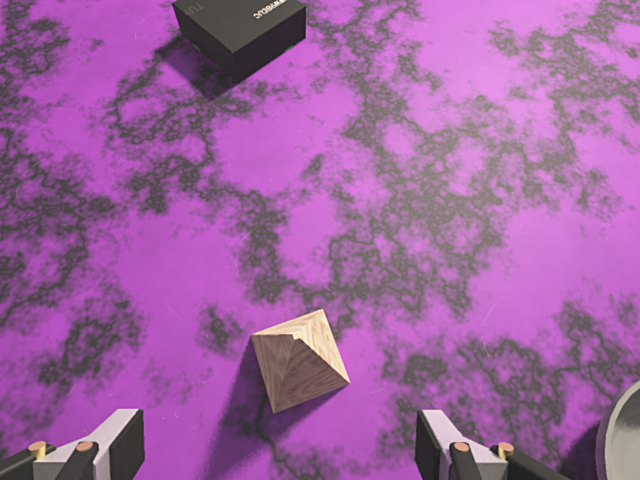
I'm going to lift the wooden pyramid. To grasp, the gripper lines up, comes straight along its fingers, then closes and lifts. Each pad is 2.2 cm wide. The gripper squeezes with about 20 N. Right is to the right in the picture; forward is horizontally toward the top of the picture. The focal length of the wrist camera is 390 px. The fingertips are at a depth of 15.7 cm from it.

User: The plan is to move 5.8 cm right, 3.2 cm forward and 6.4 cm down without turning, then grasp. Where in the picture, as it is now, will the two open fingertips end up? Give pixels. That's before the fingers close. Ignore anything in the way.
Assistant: (295, 366) and (478, 367)

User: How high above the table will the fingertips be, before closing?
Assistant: 4.5 cm

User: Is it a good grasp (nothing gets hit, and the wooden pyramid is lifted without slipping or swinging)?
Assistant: No.
